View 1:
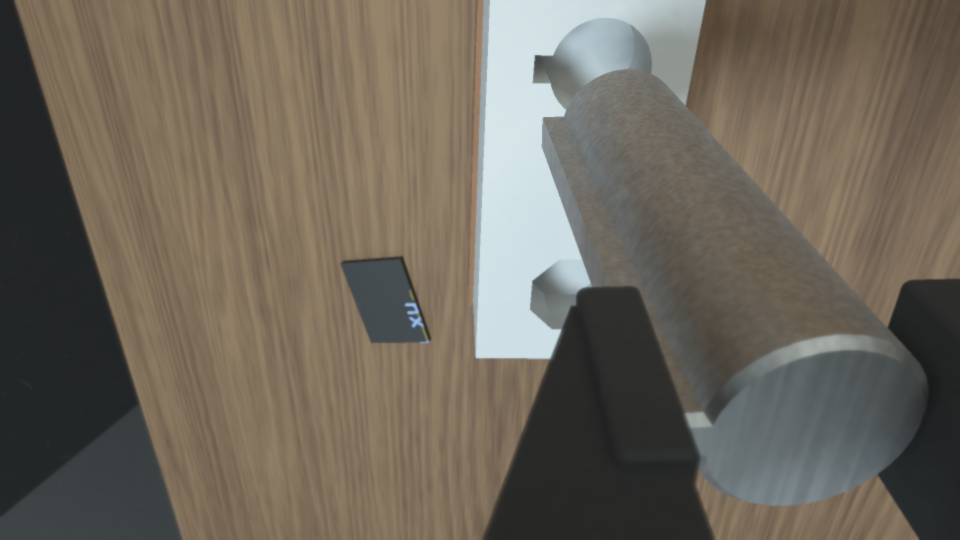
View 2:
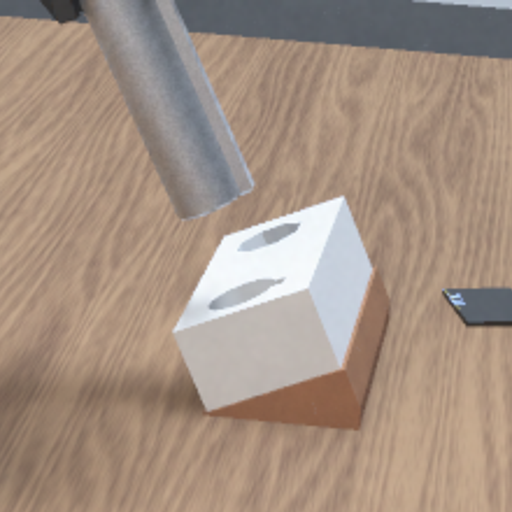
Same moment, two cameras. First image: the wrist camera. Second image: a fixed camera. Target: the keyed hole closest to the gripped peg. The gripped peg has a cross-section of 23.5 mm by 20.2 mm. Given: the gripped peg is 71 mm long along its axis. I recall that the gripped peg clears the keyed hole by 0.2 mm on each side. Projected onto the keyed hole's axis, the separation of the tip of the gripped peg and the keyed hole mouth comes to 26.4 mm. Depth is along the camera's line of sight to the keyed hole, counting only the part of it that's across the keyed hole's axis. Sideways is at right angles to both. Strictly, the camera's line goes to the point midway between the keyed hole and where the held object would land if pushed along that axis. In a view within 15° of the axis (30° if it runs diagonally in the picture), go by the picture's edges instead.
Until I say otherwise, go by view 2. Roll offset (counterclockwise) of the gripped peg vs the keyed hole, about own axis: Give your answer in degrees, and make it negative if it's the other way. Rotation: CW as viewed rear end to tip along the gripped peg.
3
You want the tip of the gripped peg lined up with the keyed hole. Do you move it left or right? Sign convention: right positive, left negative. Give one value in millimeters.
-2
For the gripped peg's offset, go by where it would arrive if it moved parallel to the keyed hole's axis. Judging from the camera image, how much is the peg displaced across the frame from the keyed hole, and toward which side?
2 mm toward the right
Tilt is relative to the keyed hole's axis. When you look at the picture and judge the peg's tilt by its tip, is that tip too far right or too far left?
The tip is too far right.
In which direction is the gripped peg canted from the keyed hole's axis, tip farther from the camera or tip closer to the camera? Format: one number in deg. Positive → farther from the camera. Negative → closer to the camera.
-1
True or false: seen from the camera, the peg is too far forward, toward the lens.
False
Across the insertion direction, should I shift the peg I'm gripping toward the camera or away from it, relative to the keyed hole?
I should shift it toward the camera.
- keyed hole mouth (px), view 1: [600, 71]
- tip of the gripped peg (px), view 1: [619, 126]
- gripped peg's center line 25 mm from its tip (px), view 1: [660, 192]
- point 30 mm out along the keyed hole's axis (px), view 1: [633, 123]
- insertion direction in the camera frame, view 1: [-0.03, -0.53, 0.85]
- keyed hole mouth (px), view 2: [241, 294]
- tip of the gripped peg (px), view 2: [211, 205]
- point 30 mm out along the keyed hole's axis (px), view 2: [201, 197]
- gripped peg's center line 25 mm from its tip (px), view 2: [174, 123]
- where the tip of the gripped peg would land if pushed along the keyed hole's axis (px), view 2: [247, 290]
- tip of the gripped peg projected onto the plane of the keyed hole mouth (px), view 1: [592, 80]
